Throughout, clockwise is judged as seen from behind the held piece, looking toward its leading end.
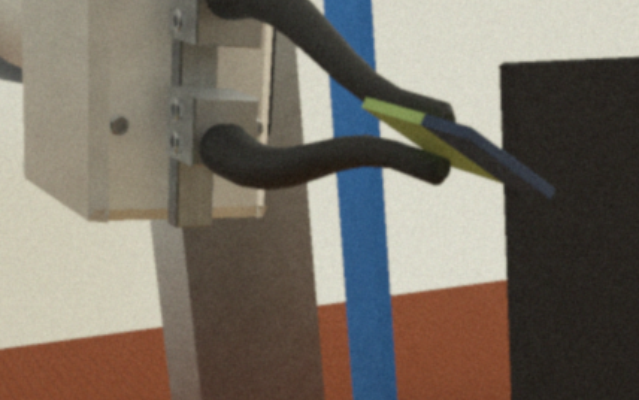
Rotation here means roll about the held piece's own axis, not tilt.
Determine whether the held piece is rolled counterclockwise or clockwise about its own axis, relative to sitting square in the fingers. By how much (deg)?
27 deg counterclockwise
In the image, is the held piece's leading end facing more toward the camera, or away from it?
Toward
